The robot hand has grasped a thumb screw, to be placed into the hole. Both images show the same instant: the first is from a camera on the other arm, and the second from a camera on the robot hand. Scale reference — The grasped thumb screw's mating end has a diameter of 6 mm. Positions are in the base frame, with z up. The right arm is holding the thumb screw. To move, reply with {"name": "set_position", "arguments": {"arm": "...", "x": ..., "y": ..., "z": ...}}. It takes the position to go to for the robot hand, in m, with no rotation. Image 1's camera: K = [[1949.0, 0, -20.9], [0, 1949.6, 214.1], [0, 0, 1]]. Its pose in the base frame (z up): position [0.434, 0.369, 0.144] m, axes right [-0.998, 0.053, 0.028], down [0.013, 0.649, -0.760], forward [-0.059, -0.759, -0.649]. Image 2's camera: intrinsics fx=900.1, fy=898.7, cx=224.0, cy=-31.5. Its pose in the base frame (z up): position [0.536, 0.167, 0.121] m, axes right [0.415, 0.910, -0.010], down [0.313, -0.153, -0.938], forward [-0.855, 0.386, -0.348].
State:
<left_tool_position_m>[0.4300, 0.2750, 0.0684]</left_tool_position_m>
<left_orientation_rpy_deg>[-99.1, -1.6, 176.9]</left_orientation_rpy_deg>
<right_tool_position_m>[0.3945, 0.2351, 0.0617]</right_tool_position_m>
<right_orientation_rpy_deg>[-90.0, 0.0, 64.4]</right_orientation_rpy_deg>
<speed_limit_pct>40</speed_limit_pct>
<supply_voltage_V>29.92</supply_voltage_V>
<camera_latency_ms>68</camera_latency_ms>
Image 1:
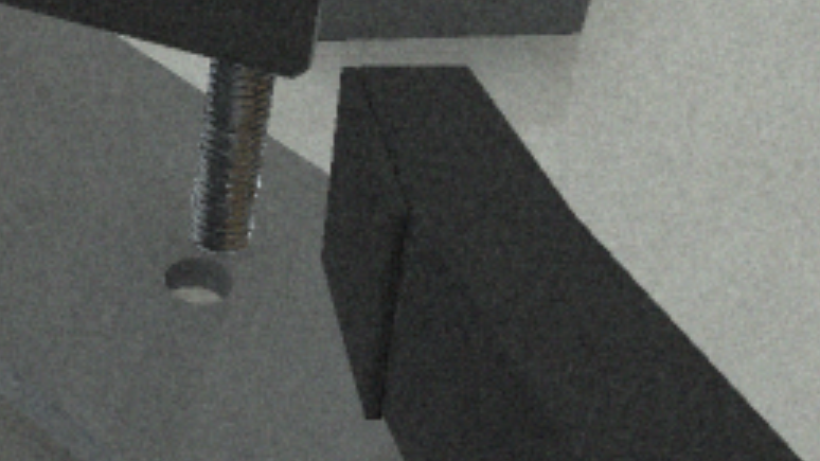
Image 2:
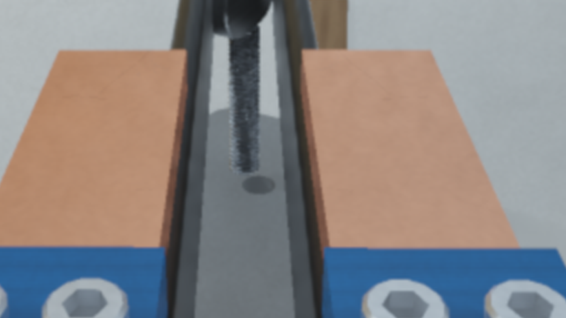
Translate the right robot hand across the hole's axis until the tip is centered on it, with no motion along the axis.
{"name": "set_position", "arguments": {"arm": "right", "x": 0.3963, "y": 0.2373, "z": 0.0617}}
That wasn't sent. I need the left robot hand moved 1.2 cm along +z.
{"name": "set_position", "arguments": {"arm": "left", "x": 0.4300, "y": 0.2750, "z": 0.0804}}
